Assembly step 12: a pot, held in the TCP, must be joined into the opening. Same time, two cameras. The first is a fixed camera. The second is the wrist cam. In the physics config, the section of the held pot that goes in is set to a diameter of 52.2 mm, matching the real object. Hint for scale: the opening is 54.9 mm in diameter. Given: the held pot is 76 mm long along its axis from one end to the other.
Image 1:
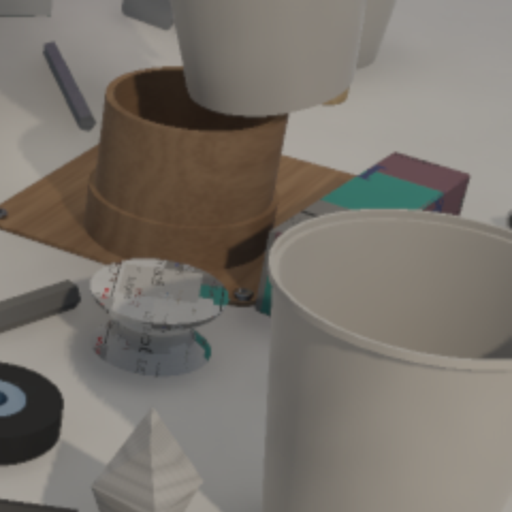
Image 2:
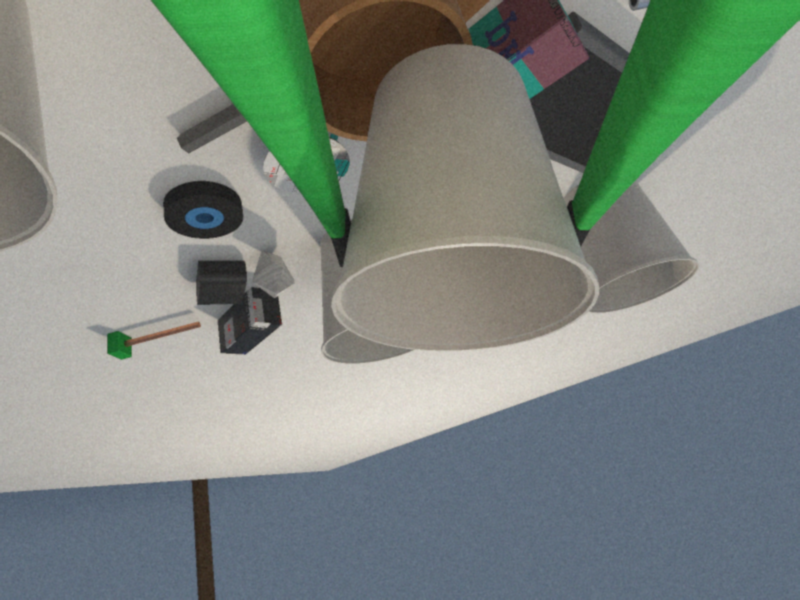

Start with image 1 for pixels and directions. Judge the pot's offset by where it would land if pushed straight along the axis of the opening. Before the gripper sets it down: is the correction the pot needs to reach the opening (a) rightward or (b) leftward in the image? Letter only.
b

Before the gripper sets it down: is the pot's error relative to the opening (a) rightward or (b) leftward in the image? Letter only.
a

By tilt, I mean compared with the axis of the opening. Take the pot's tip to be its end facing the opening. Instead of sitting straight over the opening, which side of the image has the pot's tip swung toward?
Right

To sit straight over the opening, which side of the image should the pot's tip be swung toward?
Left

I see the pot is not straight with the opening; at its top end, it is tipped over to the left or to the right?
It is tipped to the left.

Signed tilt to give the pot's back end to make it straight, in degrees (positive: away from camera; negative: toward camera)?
+5°

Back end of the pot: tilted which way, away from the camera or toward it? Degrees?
Toward the camera, 5°

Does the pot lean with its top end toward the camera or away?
toward
